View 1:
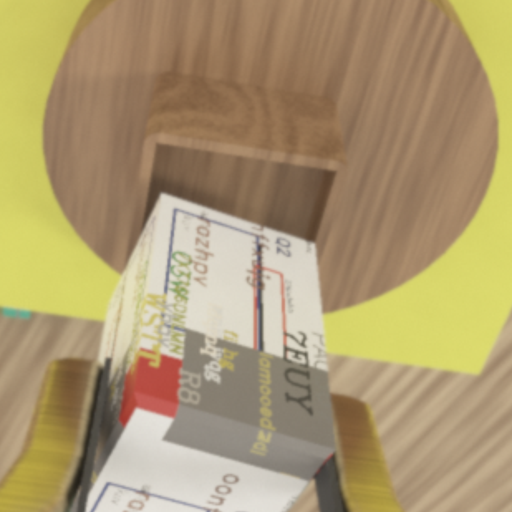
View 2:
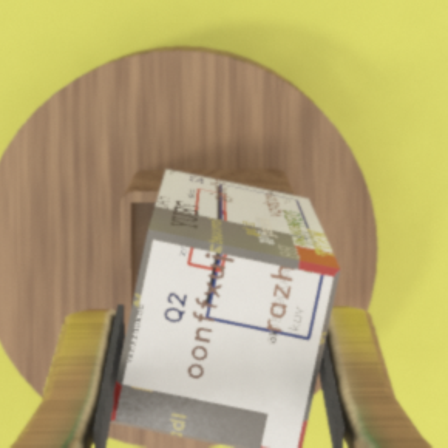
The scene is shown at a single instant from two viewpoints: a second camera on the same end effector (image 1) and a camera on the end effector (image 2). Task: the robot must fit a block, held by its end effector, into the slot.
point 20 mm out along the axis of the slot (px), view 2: (207, 325)
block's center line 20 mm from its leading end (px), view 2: (223, 296)
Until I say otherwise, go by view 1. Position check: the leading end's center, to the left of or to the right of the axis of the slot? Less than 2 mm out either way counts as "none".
left
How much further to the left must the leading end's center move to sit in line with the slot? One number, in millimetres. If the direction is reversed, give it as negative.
-3.3
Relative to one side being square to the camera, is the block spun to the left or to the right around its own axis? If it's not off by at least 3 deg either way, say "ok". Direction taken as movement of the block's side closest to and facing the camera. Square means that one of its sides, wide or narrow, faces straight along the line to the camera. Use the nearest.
right
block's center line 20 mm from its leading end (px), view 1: (203, 371)
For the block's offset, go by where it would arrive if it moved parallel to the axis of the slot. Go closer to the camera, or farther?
Closer.
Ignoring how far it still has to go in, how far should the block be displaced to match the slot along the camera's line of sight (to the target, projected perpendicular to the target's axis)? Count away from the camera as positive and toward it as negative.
-5.9 mm
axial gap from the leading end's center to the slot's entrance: 4.5 mm
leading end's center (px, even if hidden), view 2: (222, 253)
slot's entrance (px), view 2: (209, 279)
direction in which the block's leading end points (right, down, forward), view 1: [0.03, -0.49, 0.87]
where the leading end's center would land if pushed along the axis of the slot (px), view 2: (222, 245)
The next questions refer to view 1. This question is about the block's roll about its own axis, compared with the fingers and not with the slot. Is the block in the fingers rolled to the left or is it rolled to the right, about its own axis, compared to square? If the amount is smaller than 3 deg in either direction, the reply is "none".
right
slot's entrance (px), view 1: (230, 225)
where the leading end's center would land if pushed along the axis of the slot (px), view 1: (210, 251)
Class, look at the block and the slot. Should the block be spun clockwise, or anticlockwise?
anticlockwise
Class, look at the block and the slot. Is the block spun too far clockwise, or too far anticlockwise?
clockwise
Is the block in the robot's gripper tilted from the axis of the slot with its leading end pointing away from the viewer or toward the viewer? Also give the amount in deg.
0 deg
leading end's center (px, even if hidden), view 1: (209, 270)
